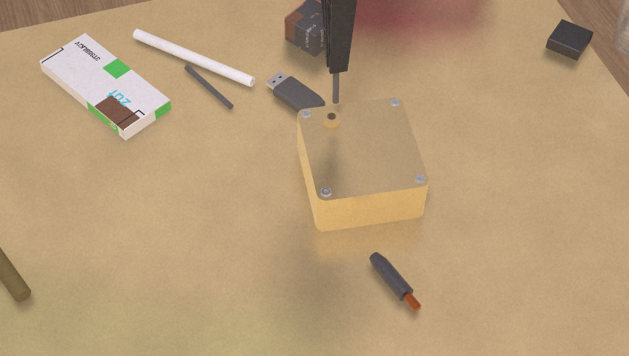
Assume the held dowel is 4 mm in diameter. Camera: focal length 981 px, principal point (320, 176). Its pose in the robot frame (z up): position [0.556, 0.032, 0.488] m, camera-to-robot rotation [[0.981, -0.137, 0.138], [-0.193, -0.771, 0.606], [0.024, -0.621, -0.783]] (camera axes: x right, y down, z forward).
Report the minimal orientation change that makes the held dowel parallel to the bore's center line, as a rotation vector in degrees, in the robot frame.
[7, 0, 0]
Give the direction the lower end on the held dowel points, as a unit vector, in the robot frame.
[0.00, -0.12, -0.99]
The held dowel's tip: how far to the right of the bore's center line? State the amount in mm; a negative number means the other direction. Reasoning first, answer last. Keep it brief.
Lower end at (335, 101), bore at (331, 116)
Gap along the axis ≈ 12.7 mm
Pushed straight in, it lands at (334, 115)
Its miss has a component of 3.3 px right
Scale that way ≈ 1.62 px/mm
Offset = 3.3 / 1.62 = 2.0 mm
Answer: 2.0
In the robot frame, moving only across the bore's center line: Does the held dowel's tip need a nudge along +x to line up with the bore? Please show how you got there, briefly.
Move right ≈ -2.1 mm, along [0.97, -0.24, 0.00]
Move to the far side ≈ -0.6 mm, along [0.24, 0.97, 0.00]
x: -2.1 × 0.97 + -0.6 × 0.24 = -2.2 mm
Answer: no
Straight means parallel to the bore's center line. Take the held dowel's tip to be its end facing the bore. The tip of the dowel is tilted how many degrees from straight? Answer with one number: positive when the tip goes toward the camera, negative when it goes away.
+7°
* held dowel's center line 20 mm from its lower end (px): (335, 76)
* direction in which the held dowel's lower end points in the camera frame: [0.00, 0.71, 0.71]
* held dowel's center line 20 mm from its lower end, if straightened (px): (336, 78)
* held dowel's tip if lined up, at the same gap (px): (332, 102)
